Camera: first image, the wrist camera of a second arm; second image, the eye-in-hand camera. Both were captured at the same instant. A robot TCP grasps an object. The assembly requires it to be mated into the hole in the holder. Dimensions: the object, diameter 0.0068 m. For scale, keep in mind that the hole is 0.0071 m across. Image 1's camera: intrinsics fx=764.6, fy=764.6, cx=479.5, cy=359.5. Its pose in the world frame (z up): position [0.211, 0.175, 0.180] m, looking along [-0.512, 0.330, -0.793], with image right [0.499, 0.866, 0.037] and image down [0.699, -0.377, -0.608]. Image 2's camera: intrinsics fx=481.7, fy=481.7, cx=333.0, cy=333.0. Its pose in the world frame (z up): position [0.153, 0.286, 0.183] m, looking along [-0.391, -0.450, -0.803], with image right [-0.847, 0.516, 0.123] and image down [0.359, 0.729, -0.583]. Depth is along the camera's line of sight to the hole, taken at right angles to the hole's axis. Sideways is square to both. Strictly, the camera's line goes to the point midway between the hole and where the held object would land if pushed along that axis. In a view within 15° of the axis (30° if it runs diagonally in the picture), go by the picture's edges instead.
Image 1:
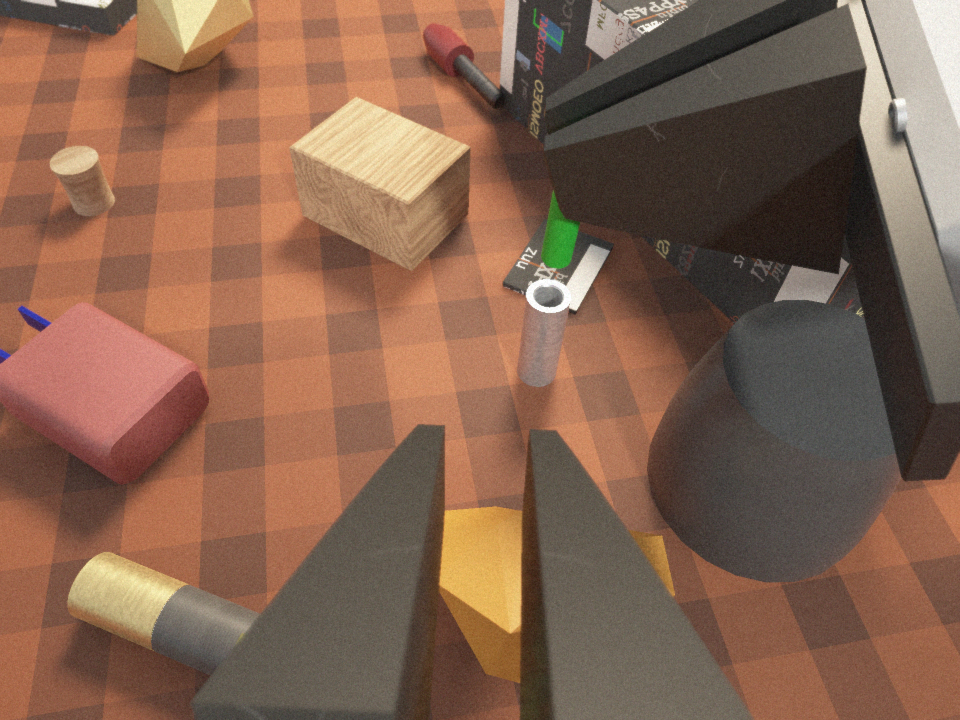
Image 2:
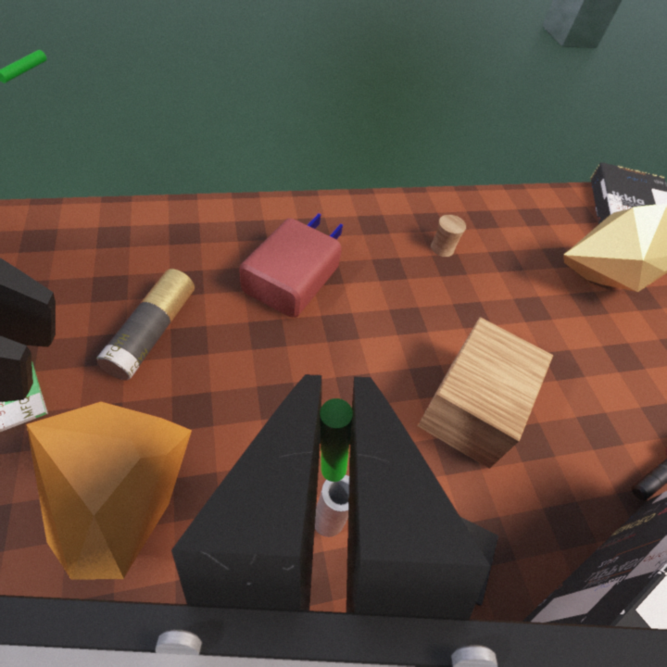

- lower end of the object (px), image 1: (556, 256)
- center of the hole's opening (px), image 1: (548, 295)
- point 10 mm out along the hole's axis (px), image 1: (553, 267)
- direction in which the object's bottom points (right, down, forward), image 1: [-0.05, 0.52, 0.85]
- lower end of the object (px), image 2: (333, 469)
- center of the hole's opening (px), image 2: (340, 492)
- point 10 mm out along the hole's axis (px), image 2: (345, 480)
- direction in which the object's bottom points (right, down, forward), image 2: [-0.01, 0.58, 0.82]
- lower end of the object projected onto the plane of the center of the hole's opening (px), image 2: (326, 490)
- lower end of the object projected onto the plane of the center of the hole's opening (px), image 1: (547, 308)

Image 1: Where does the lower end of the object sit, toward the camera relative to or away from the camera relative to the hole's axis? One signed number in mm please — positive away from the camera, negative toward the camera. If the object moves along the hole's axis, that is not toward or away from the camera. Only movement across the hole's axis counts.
-4.2

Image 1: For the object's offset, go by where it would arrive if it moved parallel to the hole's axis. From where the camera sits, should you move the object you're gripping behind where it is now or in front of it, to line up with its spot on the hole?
Behind

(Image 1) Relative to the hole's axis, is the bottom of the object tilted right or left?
left

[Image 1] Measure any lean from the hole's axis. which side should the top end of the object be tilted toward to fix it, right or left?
left

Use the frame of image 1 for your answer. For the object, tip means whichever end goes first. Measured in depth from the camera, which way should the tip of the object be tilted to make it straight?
Toward the camera

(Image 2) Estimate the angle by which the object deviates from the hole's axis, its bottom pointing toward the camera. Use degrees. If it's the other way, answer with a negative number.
-3

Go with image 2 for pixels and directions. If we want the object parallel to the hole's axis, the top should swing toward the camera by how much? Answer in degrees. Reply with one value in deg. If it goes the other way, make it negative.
-3
